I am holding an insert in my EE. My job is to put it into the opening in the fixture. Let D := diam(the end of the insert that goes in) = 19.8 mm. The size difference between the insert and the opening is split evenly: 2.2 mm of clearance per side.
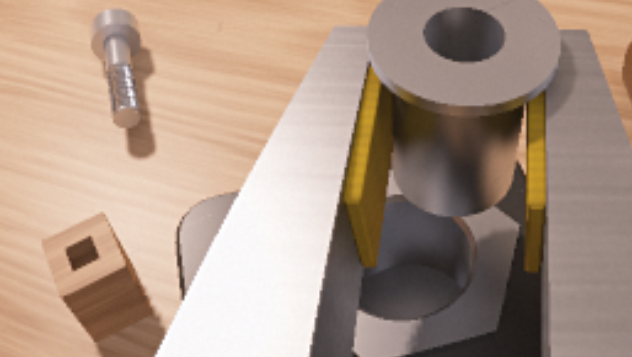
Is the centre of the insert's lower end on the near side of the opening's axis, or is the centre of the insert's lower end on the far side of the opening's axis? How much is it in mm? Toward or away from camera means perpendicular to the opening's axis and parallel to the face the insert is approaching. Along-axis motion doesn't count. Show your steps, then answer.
Leading end at (453, 167), opening at (402, 254)
Gap along the axis ≈ 15.8 mm
Pushed straight in, it lands at (453, 222)
Its miss has a component of 29.5 px to the far side
Scale that way ≈ 4.74 px/mm
Offset = 29.5 / 4.74 = 6.2 mm
So: Far side, 6.2 mm
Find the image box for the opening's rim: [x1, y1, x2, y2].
[333, 198, 471, 315]
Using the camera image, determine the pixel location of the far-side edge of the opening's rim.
(400, 198)
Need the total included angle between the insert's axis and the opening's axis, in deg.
3°
